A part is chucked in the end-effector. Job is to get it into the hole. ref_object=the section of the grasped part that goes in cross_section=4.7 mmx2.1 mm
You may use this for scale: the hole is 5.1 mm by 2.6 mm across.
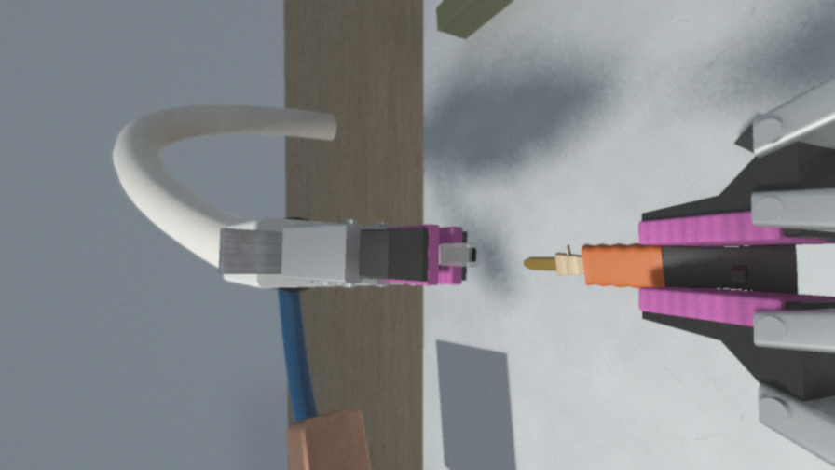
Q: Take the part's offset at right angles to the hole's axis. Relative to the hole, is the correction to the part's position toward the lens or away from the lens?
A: Toward the lens
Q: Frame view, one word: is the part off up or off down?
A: down
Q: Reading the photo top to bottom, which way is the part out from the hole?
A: Toward the bottom
